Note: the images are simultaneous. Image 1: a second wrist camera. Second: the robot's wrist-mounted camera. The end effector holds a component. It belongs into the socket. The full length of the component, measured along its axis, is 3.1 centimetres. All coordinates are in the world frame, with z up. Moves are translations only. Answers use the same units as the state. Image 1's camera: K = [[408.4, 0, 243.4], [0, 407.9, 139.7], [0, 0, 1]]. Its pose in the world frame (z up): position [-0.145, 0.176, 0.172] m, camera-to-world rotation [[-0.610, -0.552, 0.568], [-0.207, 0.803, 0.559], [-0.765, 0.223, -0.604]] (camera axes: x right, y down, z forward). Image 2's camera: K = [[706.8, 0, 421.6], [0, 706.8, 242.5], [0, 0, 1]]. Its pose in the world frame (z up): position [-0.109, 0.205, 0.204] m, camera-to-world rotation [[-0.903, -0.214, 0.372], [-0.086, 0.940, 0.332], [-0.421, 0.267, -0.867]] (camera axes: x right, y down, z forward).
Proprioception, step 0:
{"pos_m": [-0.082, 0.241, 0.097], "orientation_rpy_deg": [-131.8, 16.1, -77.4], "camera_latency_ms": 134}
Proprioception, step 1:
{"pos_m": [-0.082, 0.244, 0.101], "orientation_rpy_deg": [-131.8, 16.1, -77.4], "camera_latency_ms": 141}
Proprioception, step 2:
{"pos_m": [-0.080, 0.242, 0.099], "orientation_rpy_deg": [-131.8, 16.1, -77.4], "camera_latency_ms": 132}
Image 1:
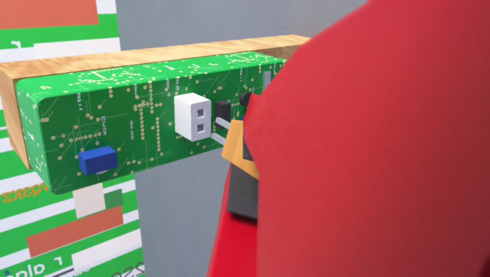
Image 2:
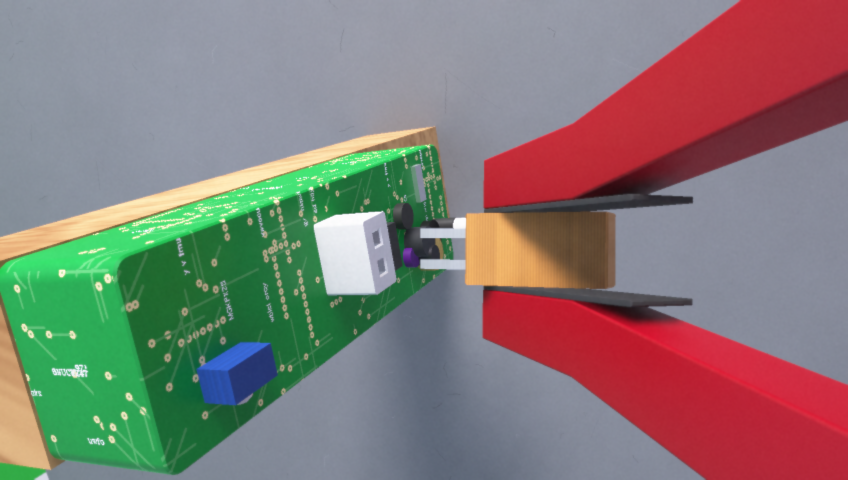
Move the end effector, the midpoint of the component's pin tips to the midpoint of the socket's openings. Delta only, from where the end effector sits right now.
[0.008, 0.003, -0.001]
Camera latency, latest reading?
132 ms
